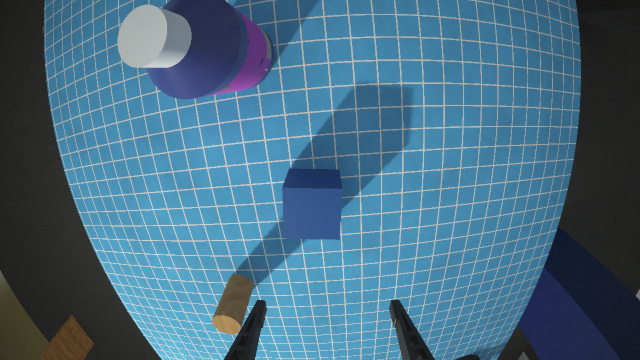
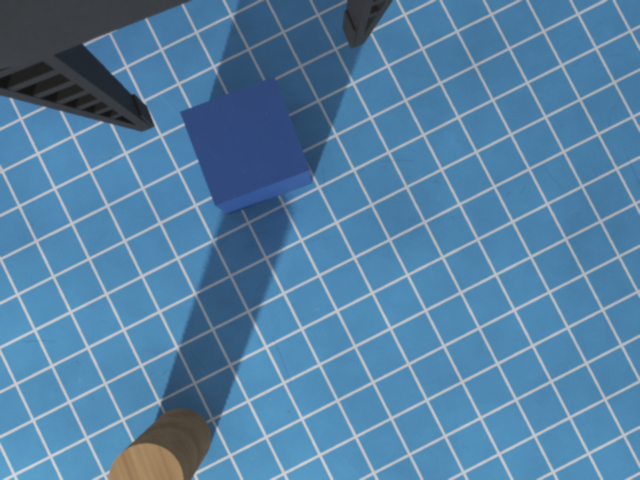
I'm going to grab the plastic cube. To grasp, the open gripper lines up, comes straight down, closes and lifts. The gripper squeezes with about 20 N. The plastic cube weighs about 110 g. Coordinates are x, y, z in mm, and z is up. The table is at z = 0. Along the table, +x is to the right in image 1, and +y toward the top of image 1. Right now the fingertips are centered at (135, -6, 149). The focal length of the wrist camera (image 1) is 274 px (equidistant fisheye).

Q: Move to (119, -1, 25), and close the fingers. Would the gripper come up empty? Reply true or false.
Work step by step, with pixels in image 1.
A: Open fingertips: (273, 202) and (346, 202)
Their height above the table: 25 mm
Way in: clear.
The fingers overlap it by 25 mm from their tips.
Width at the pads: 49 mm
Once gripped, the pads press on it head-on.
Weight: about 110 g
Center of mass: (313, 202), 1 mm horizontally from the middle of where it's gripped
The pads can hold that.
Answer: false

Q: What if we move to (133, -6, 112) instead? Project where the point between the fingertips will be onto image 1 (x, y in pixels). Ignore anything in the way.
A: (324, 265)

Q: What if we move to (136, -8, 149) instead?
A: (331, 309)

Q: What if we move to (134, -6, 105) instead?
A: (326, 259)

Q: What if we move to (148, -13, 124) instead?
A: (347, 284)

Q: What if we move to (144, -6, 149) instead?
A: (345, 306)

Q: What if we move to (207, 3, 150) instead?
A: (454, 288)
